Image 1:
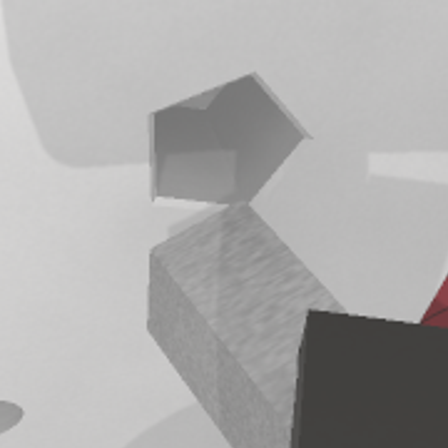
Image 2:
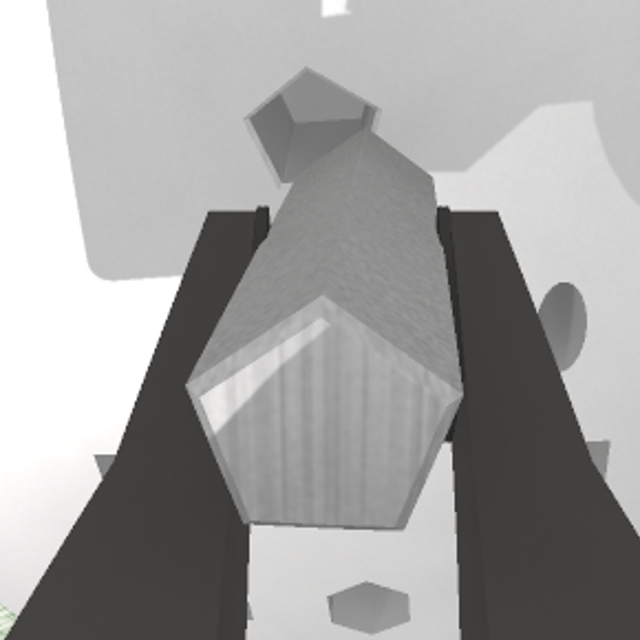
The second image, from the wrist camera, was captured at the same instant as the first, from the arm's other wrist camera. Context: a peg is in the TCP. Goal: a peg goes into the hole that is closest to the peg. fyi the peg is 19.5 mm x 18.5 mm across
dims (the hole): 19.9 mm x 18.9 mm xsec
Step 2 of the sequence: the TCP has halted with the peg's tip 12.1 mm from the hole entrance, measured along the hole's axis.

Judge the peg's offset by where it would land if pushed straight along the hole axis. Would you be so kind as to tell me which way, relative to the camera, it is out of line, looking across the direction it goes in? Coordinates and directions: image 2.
Away from the camera

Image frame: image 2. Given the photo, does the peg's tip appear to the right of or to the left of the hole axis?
Right

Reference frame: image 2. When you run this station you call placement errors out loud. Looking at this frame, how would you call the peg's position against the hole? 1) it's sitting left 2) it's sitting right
2

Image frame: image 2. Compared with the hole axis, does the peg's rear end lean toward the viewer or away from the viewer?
Toward

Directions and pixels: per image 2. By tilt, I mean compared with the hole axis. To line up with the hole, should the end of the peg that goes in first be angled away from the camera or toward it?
toward

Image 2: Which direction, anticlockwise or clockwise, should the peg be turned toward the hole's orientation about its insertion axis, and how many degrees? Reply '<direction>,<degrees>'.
anticlockwise,5

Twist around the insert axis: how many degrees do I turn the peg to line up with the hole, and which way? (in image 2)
5°, counterclockwise

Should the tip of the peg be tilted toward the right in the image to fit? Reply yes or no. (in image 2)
no
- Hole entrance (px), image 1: [224, 150]
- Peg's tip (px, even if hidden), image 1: [208, 267]
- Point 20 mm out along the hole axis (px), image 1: [267, 251]
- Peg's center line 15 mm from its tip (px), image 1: [272, 345]
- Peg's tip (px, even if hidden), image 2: [365, 195]
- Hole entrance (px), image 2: [314, 134]
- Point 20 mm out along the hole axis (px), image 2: [304, 195]
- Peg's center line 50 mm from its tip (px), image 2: [343, 316]
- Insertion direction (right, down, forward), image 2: [0.03, -0.55, 0.83]
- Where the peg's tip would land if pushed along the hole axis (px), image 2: [366, 159]
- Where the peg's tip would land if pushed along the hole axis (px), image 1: [186, 206]
